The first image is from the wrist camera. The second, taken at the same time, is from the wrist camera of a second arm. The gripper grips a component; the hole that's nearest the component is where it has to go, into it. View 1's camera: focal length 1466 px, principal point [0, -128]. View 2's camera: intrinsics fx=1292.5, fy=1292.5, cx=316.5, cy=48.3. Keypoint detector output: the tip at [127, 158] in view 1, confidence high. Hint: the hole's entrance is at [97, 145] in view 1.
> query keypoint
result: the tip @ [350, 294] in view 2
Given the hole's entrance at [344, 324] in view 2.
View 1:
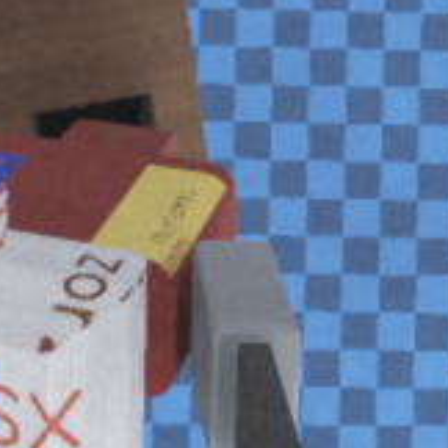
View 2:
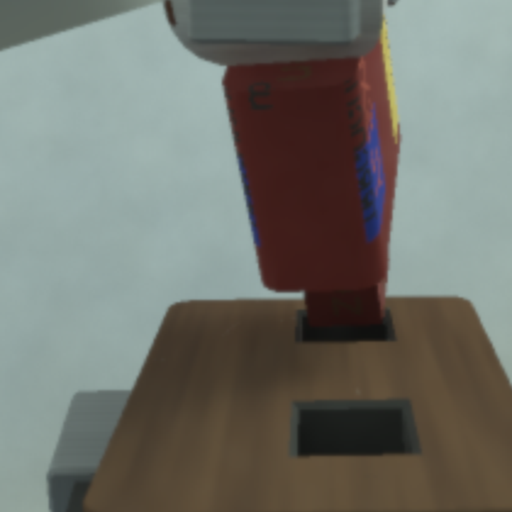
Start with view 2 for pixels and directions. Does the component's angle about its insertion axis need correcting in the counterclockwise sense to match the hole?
Yes.

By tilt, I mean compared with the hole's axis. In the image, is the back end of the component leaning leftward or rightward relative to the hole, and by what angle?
Leftward, 7°

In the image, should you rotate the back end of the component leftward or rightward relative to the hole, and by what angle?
Rightward, 7°

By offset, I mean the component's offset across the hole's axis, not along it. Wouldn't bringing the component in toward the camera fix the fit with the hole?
Yes

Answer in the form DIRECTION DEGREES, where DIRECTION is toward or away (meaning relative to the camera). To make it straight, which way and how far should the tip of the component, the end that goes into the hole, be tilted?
toward 24

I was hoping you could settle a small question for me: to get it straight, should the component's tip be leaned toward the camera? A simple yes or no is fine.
Yes
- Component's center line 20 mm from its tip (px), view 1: [79, 218]
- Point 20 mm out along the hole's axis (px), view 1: [117, 217]
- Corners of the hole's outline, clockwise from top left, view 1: [36, 117], [146, 97], [157, 173], [49, 192]
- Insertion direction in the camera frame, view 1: [-0.06, -0.26, 0.96]
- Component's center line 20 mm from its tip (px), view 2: [331, 172]
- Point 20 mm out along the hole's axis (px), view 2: [342, 175]
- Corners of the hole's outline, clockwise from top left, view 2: [301, 310], [384, 309], [390, 339], [300, 341]
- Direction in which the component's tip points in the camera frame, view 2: [0.14, 0.88, 0.46]
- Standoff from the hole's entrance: 3.1 mm
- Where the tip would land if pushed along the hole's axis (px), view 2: [351, 317]
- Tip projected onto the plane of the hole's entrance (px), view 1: [124, 147]
